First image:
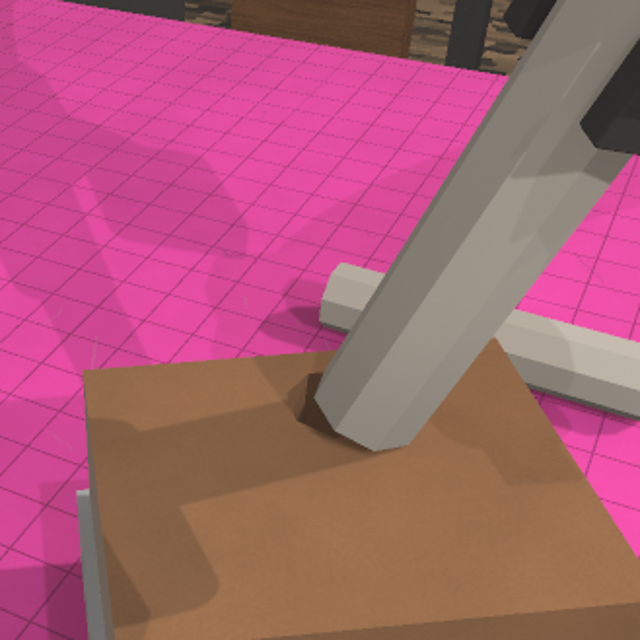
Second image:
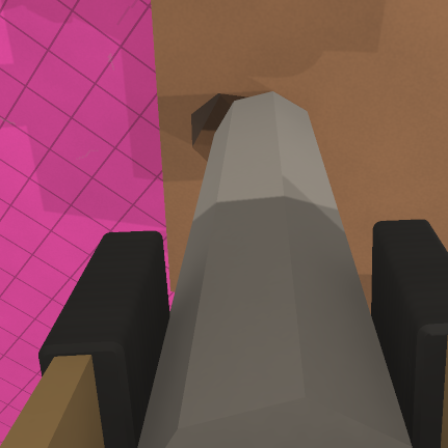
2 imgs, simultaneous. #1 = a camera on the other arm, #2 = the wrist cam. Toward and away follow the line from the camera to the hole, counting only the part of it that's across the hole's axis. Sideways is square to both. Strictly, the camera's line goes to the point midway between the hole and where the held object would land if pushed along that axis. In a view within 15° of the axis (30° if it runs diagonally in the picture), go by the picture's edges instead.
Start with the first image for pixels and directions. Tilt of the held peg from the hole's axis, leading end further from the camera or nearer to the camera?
further
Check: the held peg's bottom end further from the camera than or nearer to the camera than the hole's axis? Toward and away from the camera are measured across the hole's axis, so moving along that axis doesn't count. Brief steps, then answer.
The first image: leading end at (365, 408), hole at (341, 402)
The second image: leading end at (265, 141), hole at (237, 137)
Let g be the gap along the axis, d the offset away from the first image's camera, and s the offset to the right in the first image
s ≈ 5.2 mm
In the first image it looks -0.4 mm out along the axis: 0.78 g + 0.62 d - 0.01 s = -0.4
In the second image it looks 6.3 mm across the axis (right is positive): -1.0 d + 0.03 s = 6.3
Solving: g = 4.4 mm, d = -6.1 mm
Answer: nearer
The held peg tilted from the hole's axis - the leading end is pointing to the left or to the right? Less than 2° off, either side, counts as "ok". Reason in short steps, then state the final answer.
Leading end at (365, 408)
50 mm back along its center line: (491, 226)
If it were straight, that would be at (400, 194)
The difference has a component of 94.8 px to the right
At about 5.8 px/mm, that's 94.8 / 5.8 = 16.3 mm
Its tail end leans asin(16.3 / 50) = 19° that way, so its leading end points to the left
Answer: left
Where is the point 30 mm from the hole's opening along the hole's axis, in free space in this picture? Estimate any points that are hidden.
(358, 286)
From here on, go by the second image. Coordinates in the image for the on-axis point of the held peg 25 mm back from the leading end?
(267, 176)
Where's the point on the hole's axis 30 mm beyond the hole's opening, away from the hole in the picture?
(204, 213)
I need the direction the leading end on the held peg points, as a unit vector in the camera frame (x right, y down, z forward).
[-0.08, -0.31, 0.95]
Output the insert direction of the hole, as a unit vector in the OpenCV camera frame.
[0.13, -0.55, 0.82]
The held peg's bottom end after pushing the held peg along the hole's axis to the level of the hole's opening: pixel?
(269, 131)
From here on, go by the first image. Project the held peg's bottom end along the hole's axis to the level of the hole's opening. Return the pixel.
(362, 423)
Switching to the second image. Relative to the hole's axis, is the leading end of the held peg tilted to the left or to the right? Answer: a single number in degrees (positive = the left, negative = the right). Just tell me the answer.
5
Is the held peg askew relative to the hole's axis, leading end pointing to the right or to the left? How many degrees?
5° left
